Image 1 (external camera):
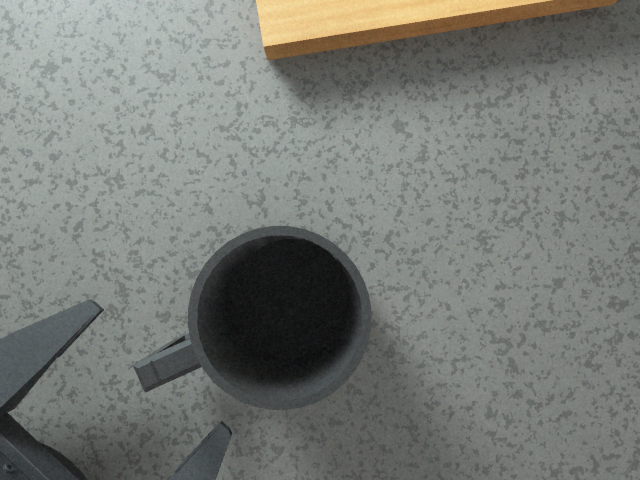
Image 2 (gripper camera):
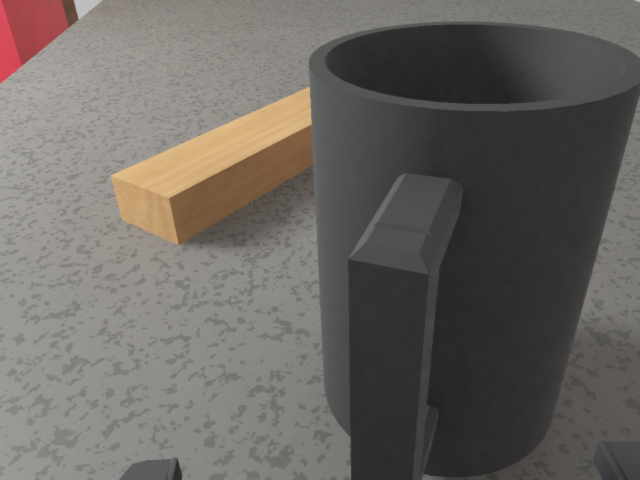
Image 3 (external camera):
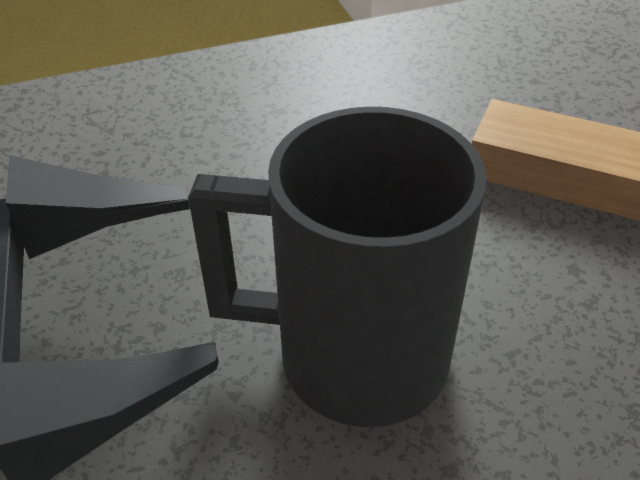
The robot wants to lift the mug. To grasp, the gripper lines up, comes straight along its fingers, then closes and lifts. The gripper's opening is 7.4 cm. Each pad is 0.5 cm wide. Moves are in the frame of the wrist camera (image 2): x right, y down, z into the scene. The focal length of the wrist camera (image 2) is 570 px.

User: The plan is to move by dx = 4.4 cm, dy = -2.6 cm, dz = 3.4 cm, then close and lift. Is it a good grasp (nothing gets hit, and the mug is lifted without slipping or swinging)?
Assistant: No.

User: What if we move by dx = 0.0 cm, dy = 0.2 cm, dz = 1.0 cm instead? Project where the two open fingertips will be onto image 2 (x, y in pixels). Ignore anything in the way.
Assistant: (192, 455) and (571, 440)

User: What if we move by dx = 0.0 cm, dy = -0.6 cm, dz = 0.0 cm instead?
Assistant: (180, 433) and (595, 417)
